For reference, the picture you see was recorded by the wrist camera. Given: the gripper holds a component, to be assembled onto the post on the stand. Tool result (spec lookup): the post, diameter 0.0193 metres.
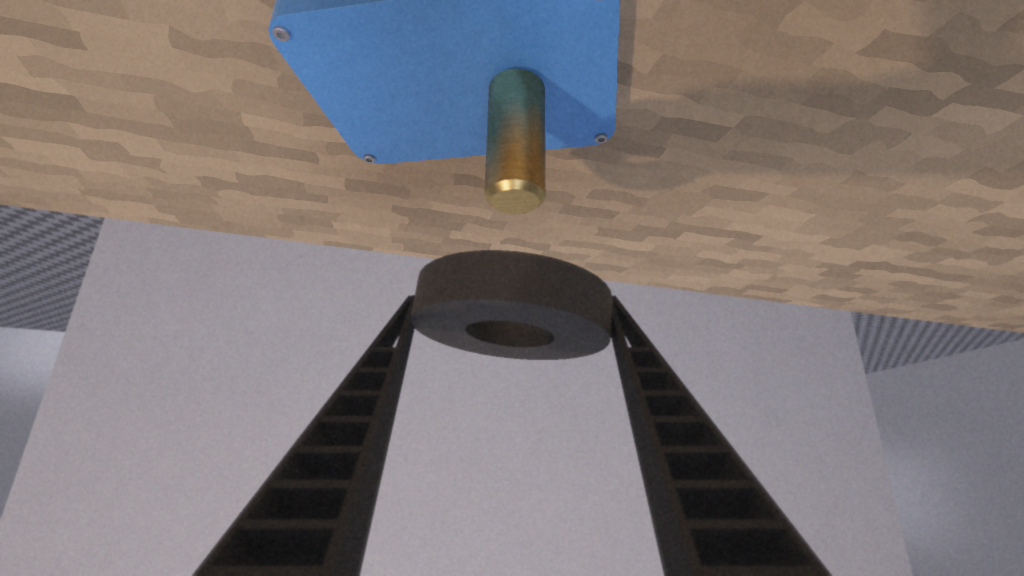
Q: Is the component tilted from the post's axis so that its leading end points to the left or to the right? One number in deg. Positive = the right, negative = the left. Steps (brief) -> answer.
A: Leading end at [514, 292]
10 mm back along its center line: [510, 325]
If it were straight, that would be at [513, 325]
The difference has a component of 3.1 px to the left
At about 3.63 px/mm, that's 3.1 / 3.63 = 0.9 mm
Its tail end leans asin(0.9 / 10) = 5° that way, so its leading end points to the right
Final answer: +5
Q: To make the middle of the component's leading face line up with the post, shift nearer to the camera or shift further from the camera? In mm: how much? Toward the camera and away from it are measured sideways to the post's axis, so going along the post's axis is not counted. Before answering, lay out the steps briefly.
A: Leading end at [514, 292], post at [514, 202]
Gap along the axis ≈ 31.5 mm
Pushed straight on, it lands at [515, 195]
Its miss has a component of 6.8 px nearer to the camera
Scale that way ≈ 1.7 px/mm
Offset = 6.8 / 1.7 = 4.0 mm
Final answer: Further, 4.0 mm
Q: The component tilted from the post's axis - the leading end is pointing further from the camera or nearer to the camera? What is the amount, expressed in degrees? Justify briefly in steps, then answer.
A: Leading end at [514, 292]
10 mm back along its center line: [510, 325]
If it were straight, that would be at [513, 325]
The difference has a component of 0.0 px nearer to the camera
At about 1.07 px/mm, that's 0.0 / 1.07 = 0.0 mm
Its tail end leans asin(0.0 / 10) = 0° that way
Final answer: 0°
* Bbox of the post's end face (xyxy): [490, 189, 539, 214]
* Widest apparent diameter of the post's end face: 49 px
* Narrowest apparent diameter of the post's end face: 25 px
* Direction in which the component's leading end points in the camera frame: [0.10, -0.93, 0.36]
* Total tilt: 5°
